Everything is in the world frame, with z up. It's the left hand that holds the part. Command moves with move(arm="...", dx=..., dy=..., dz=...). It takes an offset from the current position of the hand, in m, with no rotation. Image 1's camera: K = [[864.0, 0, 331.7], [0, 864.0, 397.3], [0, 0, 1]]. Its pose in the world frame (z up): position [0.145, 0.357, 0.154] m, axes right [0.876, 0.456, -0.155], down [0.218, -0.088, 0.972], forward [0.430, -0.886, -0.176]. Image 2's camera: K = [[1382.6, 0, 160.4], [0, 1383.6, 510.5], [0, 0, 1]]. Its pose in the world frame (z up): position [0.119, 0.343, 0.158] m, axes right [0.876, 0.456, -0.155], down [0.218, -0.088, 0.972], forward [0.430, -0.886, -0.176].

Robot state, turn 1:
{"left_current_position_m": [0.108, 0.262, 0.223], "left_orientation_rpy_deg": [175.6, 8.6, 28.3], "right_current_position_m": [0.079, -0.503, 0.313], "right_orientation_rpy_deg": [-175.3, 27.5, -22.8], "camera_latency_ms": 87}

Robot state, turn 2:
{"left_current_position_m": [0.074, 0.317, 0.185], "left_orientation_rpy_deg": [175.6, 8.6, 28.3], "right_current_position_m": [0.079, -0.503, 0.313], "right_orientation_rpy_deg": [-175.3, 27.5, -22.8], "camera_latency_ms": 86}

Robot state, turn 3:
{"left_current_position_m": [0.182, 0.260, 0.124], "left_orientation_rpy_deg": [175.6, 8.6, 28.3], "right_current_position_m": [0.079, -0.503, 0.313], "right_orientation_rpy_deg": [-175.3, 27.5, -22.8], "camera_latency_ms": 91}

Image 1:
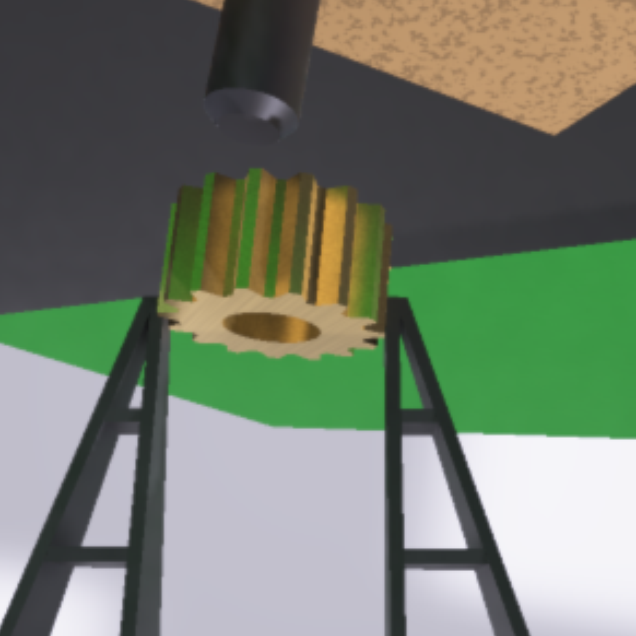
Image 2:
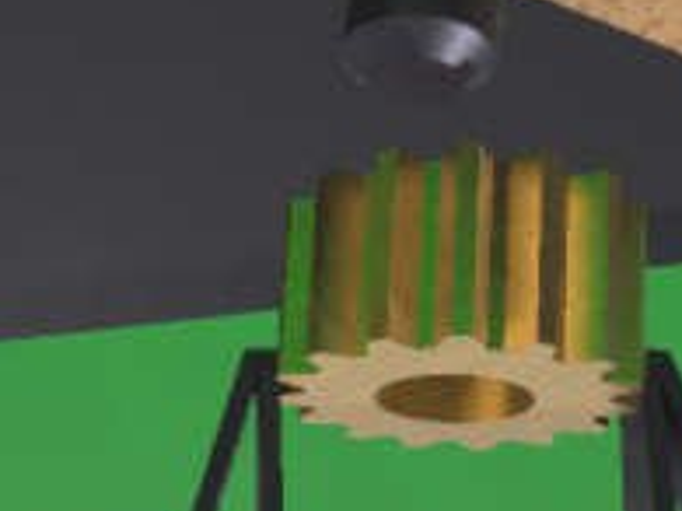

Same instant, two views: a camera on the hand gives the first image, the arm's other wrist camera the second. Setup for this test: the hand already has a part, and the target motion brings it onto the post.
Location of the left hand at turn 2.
[0.074, 0.317, 0.185]

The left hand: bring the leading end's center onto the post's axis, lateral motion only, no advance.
move(arm="left", dx=-0.007, dy=0.001, dz=0.000)
